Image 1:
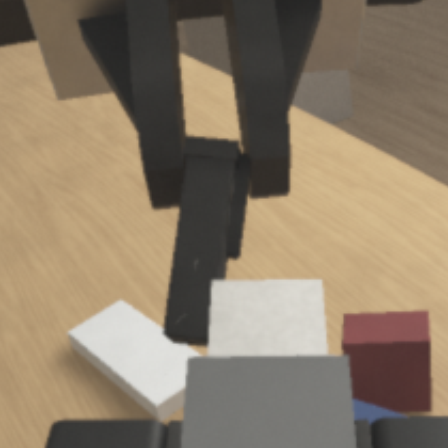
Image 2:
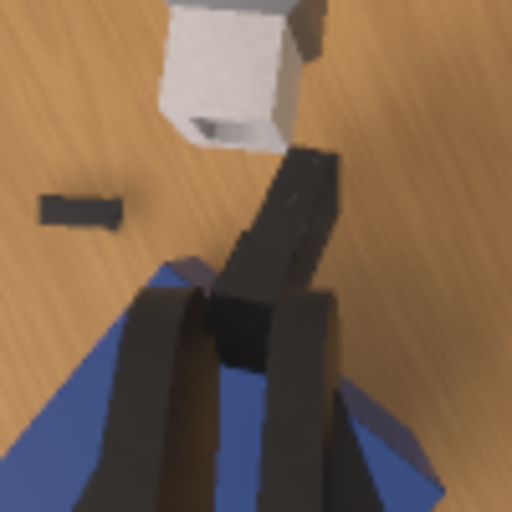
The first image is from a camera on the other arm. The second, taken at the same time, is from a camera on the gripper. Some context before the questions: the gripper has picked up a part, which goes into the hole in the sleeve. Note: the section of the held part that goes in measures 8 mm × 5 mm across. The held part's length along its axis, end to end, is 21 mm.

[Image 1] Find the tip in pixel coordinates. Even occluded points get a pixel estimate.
[190, 342]
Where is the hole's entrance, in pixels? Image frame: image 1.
[267, 328]
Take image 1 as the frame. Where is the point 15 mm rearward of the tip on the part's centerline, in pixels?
[208, 202]
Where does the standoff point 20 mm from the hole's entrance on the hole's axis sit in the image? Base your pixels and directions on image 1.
[266, 201]
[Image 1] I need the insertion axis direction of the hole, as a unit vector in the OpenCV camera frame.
[0.00, 0.78, -0.63]
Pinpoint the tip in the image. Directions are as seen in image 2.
[316, 178]
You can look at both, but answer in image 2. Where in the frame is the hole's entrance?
[228, 132]
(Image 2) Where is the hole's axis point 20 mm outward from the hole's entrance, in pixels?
[199, 348]
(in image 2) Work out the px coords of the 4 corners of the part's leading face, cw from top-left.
[289, 141], [341, 151], [341, 214], [292, 204]
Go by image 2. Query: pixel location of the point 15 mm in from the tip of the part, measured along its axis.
[266, 289]
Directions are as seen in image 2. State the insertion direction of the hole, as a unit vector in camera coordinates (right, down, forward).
[0.11, -0.99, 0.10]
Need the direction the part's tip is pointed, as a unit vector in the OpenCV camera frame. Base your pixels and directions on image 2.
[0.24, -0.71, 0.66]
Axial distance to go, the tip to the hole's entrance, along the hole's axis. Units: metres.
0.003 m
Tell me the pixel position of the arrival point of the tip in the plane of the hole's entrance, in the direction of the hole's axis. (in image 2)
[319, 153]
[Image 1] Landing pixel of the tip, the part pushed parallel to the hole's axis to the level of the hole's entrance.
[189, 361]
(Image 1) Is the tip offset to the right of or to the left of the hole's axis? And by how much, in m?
0.008 m left
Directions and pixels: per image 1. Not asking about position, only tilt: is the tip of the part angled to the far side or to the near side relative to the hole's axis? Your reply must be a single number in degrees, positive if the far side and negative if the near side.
37
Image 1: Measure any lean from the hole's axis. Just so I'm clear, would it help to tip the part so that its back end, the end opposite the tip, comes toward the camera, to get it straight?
No
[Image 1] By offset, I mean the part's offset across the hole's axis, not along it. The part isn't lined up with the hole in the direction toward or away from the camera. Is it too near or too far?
Too far
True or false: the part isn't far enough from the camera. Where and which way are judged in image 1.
False
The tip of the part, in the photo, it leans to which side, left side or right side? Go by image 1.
left
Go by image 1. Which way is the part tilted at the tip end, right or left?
Left
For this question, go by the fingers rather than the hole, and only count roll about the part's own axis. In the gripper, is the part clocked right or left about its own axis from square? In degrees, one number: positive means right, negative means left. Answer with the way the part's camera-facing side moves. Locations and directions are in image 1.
-2
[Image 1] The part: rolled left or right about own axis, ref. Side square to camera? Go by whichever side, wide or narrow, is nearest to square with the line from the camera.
Left
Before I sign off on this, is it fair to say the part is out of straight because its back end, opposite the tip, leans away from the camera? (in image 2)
No
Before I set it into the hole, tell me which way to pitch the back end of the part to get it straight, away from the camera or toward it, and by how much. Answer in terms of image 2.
Away from the camera by 35°
